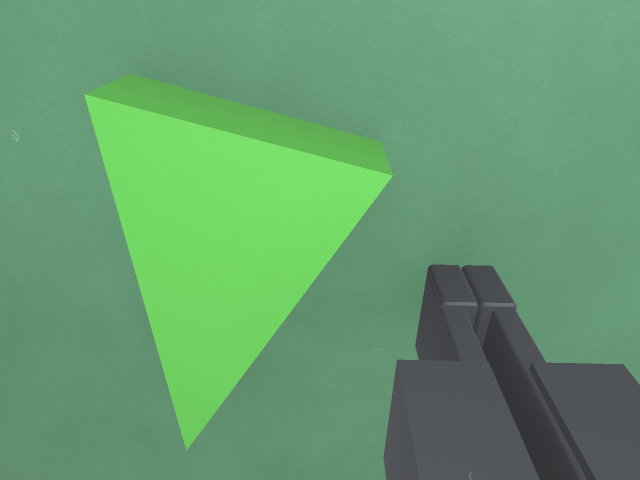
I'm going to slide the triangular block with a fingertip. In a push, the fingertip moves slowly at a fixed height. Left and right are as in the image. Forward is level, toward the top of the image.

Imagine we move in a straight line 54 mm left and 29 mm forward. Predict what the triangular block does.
It slides, and turns counterclockwise by about 35° (seen from above).
